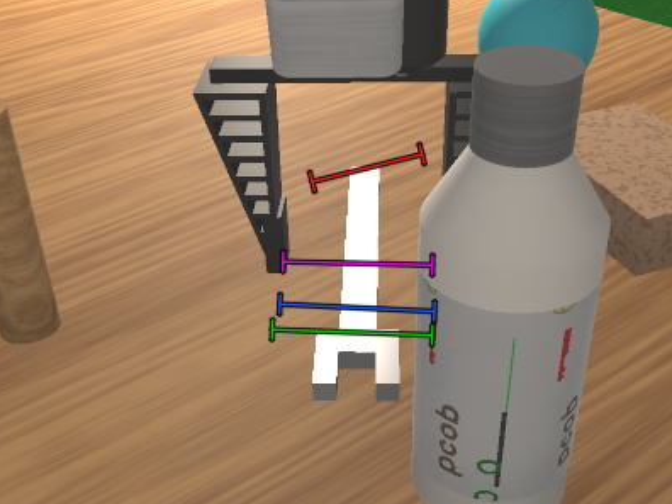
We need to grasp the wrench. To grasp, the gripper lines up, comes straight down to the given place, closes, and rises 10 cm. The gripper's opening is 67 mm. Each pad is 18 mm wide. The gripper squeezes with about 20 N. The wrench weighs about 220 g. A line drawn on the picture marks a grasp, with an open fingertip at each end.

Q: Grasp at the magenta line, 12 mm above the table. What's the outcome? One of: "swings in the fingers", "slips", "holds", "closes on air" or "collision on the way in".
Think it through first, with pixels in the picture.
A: Open fingertips: (283, 261) and (432, 265)
Way in: clear.
Between the pads: nothing. They close 3 mm short of it.
Answer: closes on air
